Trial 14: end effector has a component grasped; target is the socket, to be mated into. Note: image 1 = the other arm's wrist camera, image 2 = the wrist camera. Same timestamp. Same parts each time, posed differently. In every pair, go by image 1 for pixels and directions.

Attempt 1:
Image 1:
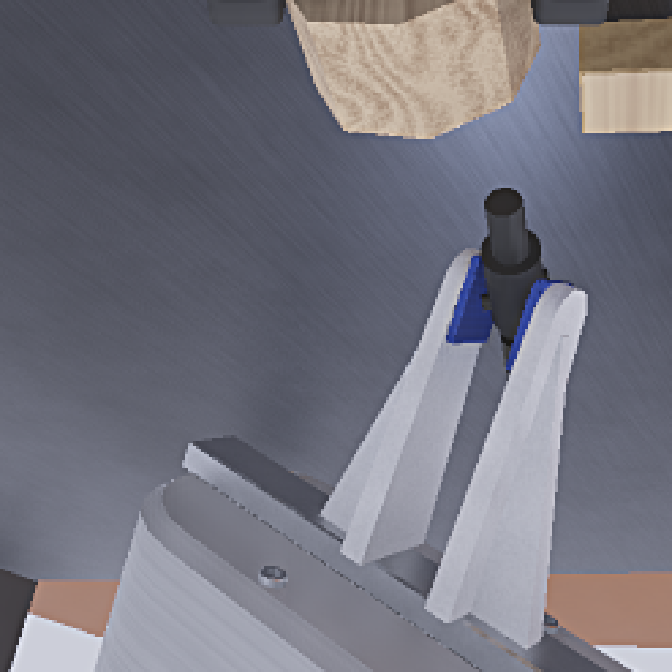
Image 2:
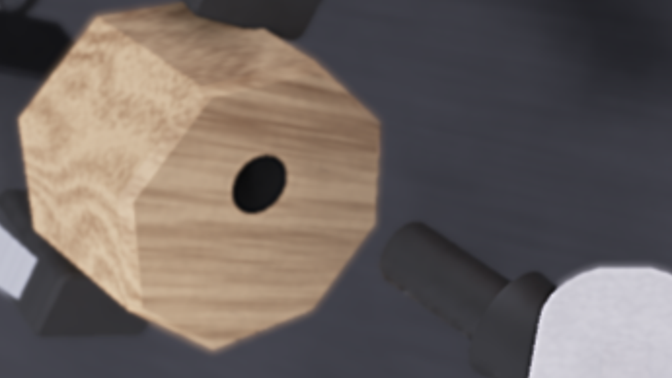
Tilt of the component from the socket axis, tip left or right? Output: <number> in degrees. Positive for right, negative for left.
2

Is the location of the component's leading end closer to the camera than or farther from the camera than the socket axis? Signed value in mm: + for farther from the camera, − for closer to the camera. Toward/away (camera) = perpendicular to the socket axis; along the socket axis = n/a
-3.4

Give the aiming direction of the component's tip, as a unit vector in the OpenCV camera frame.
[-0.17, -0.62, -0.77]

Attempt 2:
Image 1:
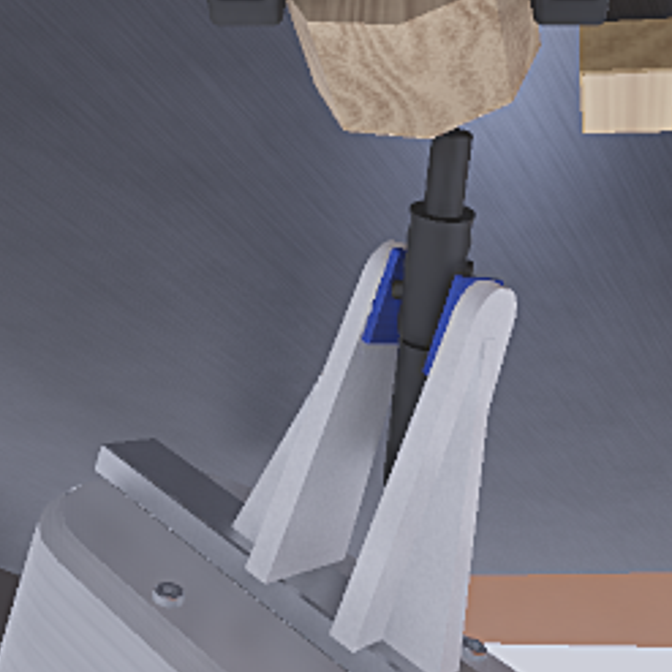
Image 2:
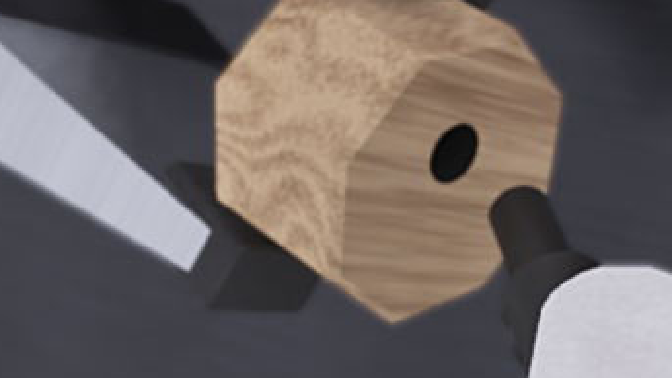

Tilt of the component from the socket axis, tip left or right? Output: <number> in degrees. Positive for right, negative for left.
20

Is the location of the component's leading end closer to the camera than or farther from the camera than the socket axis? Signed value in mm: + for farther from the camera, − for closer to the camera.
0.0

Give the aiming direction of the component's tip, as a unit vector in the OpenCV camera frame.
[0.11, -0.93, -0.35]

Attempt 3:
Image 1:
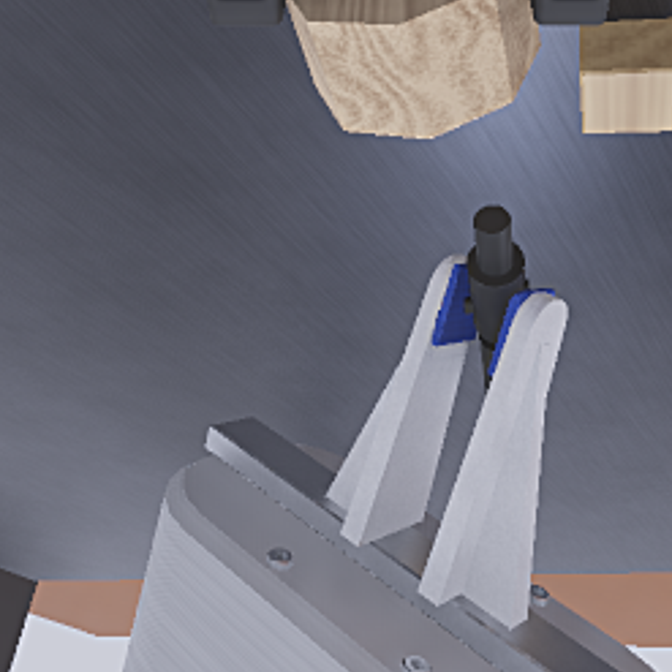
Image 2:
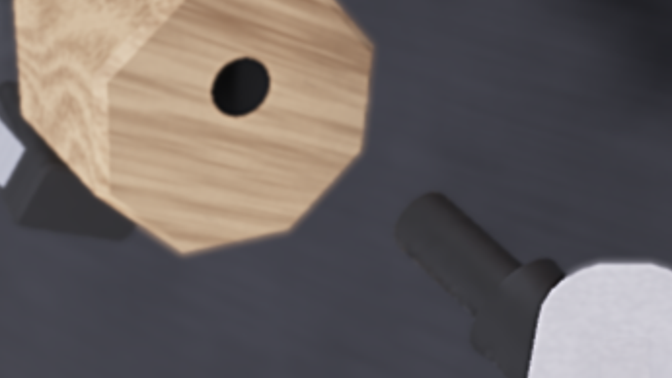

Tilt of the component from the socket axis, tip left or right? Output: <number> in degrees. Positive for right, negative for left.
5

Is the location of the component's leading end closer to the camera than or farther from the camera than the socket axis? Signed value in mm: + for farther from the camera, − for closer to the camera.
0.1

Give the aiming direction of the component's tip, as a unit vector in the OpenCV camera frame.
[-0.12, -0.59, -0.80]

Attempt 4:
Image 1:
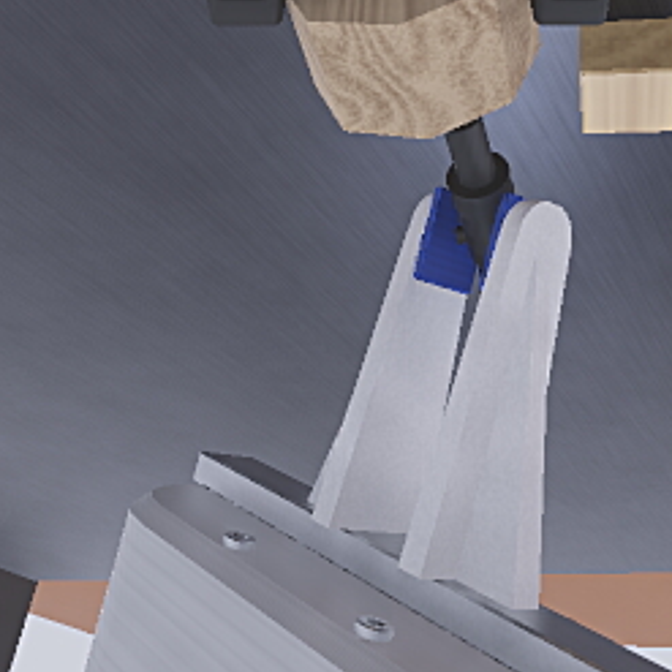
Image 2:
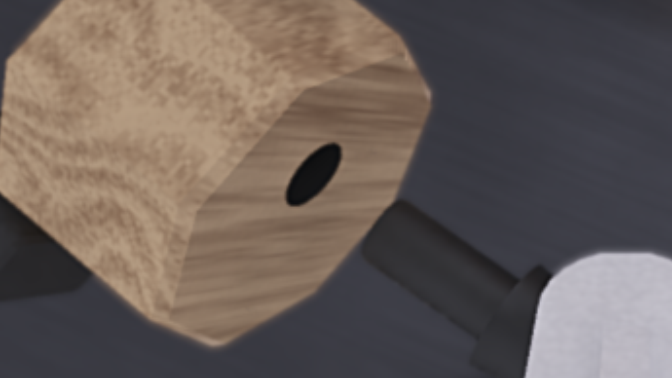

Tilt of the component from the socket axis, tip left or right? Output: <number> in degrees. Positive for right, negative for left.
-3

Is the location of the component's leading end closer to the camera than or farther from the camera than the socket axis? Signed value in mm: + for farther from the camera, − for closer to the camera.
0.0

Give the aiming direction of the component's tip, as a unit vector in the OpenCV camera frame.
[-0.25, -0.63, -0.73]

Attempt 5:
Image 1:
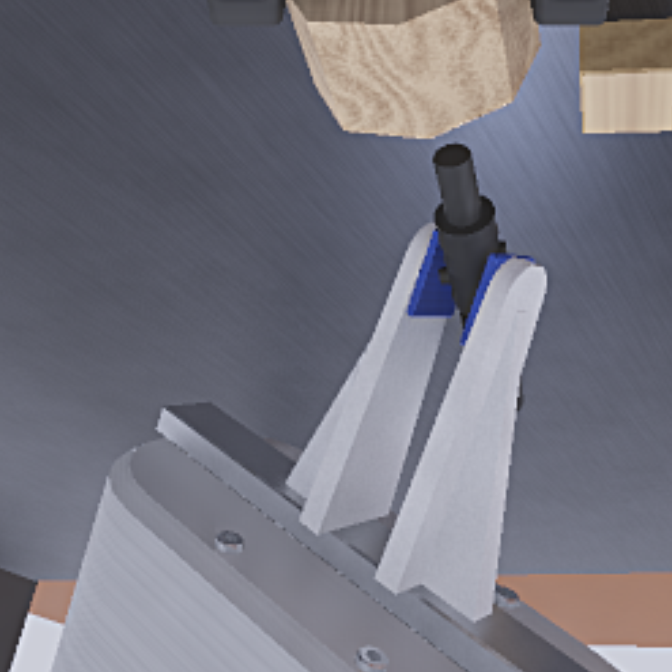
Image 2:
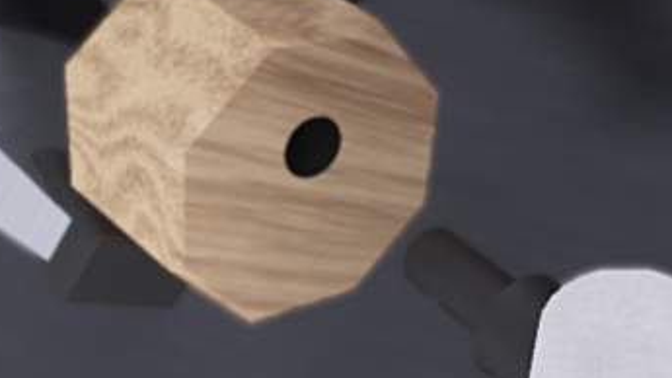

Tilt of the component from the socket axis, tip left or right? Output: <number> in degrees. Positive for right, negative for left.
1

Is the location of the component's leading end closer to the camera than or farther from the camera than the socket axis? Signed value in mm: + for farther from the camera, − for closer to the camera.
2.4

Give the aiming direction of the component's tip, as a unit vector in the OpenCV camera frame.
[-0.19, -0.72, -0.67]
